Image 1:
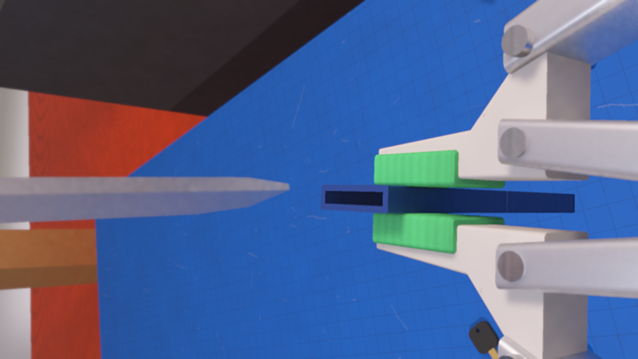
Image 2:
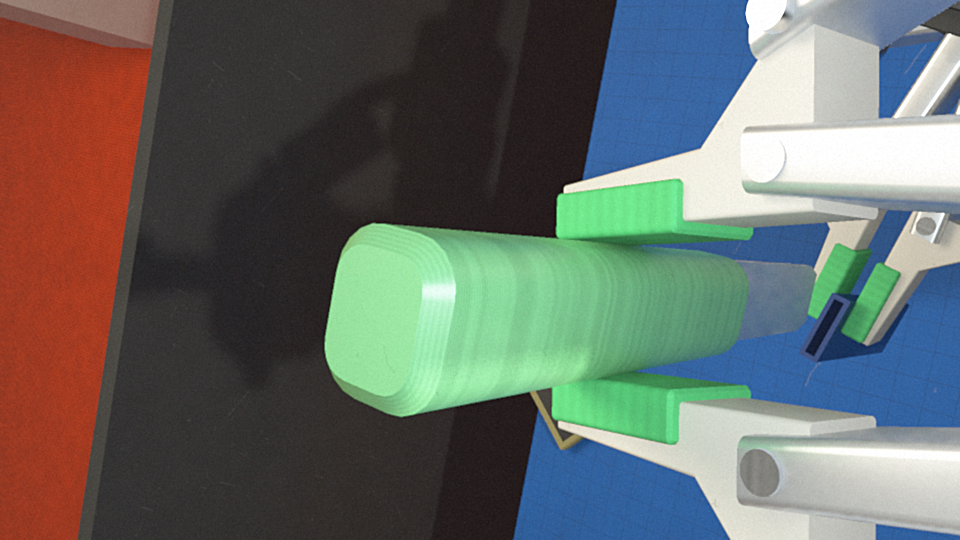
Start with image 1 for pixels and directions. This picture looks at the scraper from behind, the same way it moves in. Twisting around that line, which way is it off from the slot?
Counterclockwise.
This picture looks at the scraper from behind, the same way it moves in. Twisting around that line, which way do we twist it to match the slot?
Clockwise.
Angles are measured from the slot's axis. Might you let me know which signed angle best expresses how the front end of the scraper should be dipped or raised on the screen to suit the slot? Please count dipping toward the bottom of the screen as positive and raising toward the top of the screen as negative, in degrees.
+2°
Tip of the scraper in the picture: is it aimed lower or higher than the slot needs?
higher
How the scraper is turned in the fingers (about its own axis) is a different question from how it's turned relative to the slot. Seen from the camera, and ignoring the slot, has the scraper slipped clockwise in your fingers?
Yes
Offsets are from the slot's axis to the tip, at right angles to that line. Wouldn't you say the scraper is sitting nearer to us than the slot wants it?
Yes
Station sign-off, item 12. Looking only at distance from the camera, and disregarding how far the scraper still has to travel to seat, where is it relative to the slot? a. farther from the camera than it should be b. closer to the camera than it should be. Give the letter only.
b
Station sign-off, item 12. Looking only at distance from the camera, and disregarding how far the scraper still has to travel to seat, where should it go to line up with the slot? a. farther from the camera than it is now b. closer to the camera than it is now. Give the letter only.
a
